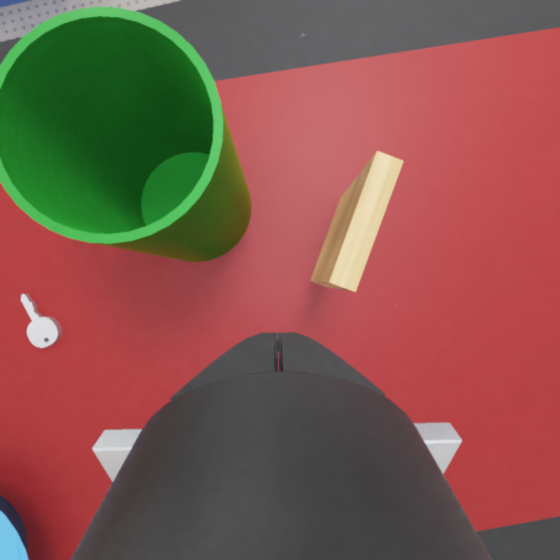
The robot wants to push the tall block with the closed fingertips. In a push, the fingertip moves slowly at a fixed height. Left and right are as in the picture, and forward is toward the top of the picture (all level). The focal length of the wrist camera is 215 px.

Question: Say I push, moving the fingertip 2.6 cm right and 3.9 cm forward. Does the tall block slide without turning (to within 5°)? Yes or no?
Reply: Yes
